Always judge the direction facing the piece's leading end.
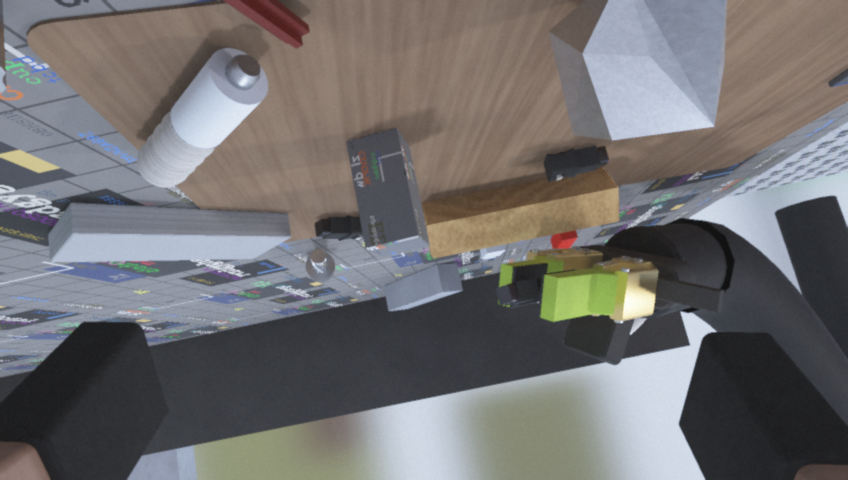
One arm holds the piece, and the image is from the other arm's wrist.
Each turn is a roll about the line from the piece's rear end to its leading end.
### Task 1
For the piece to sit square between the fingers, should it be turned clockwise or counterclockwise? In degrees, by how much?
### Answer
25.6 degrees clockwise
